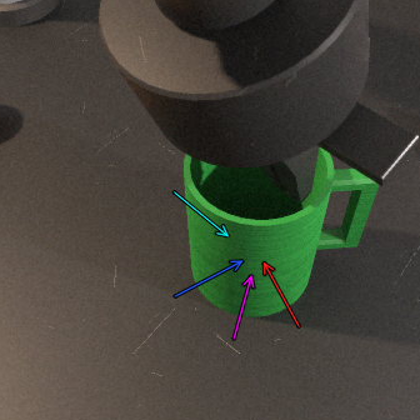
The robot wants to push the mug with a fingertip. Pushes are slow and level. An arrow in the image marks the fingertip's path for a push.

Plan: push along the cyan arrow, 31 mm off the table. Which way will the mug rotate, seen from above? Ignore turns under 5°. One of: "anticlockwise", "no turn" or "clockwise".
anticlockwise
